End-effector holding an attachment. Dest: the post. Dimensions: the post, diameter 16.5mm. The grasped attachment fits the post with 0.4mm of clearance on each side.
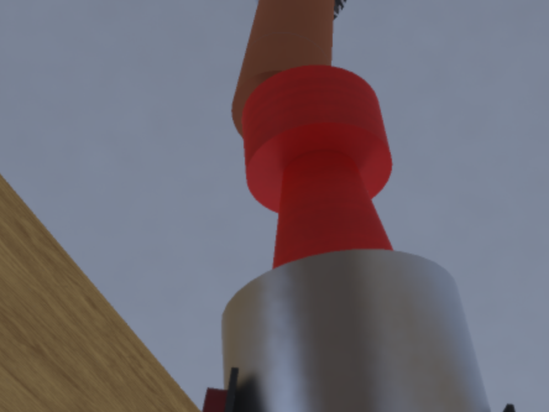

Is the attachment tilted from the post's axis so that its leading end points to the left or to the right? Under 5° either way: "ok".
Left

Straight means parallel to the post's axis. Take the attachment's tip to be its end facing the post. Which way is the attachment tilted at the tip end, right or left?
Left

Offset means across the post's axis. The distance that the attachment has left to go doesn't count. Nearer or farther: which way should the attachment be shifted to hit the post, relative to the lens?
Farther

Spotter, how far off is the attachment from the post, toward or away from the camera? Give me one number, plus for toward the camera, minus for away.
+5 mm

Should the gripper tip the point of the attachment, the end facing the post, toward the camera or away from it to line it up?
Away from it
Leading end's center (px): (311, 116)
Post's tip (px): (280, 115)
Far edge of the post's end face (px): (276, 155)
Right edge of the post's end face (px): (328, 121)
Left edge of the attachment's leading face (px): (241, 116)
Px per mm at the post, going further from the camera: 5.1
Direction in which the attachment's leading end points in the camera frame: [-0.15, -0.81, 0.57]
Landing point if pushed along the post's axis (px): (313, 95)
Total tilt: 17°
